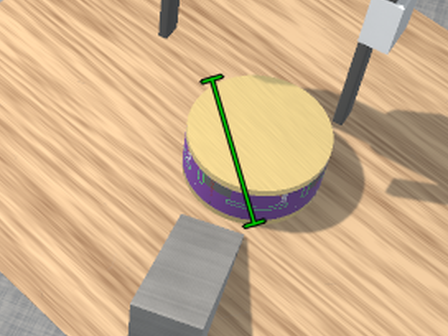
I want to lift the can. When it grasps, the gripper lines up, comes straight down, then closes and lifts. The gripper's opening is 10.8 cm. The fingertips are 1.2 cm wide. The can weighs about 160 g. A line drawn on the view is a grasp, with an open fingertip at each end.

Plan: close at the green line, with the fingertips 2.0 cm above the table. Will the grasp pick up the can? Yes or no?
Yes
